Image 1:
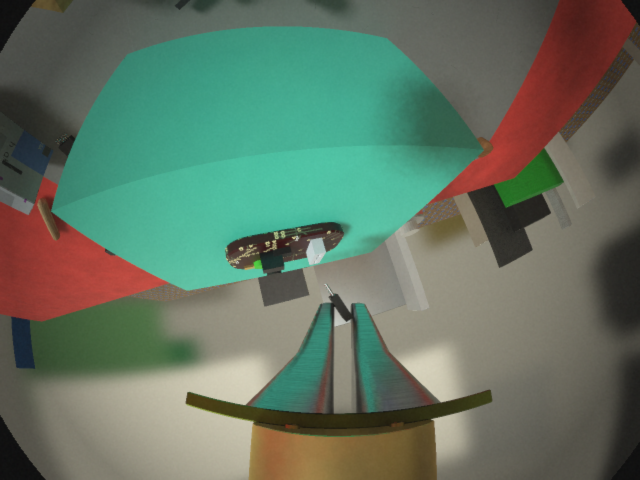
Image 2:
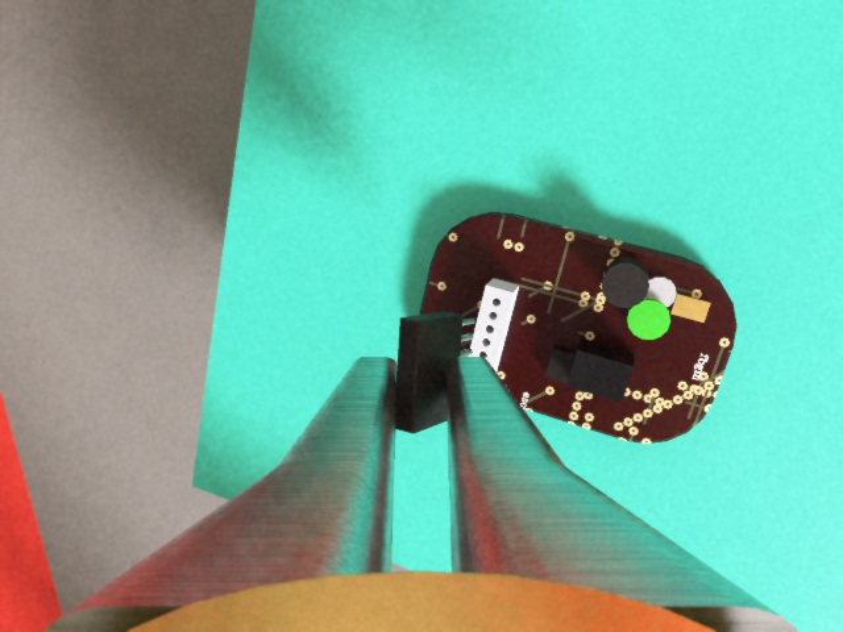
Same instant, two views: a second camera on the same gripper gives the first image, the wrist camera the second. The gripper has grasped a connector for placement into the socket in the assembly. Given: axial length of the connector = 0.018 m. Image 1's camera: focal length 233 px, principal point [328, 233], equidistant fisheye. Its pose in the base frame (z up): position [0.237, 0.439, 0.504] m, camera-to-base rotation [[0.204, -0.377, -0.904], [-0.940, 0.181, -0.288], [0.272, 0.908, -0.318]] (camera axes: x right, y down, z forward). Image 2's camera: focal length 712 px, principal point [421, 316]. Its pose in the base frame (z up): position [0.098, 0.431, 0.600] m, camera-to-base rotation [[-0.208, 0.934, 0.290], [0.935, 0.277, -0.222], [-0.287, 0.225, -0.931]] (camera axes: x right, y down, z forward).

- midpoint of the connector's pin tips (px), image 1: [325, 284]
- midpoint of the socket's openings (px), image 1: [317, 259]
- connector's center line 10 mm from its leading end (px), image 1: [337, 303]
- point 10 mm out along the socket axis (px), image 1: [322, 279]
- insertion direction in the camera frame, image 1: [-0.27, -0.91, 0.32]
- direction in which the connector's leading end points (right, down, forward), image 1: [-0.54, -0.82, 0.17]
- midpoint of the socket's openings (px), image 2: [487, 335]
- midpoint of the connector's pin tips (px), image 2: [469, 359]
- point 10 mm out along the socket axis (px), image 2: [475, 350]
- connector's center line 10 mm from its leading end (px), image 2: [436, 368]
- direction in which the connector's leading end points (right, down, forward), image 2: [0.56, -0.08, 0.83]
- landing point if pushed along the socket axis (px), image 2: [484, 339]
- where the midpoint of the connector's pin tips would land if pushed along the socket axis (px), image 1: [318, 258]
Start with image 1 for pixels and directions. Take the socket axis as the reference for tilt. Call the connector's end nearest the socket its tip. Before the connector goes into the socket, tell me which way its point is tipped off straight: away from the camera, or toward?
Toward
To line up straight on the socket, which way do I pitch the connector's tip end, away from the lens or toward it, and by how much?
Away from the lens, 7°
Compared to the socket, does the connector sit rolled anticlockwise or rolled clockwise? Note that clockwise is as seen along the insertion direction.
anticlockwise
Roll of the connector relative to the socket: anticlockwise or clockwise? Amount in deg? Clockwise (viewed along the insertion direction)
12° anticlockwise
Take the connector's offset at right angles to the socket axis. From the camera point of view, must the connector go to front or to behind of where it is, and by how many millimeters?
To behind, 0.8 mm
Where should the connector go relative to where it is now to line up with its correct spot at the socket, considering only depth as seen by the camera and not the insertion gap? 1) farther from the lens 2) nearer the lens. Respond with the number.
1
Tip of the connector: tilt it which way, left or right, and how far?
17° to the right
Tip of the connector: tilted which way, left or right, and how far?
17° to the left
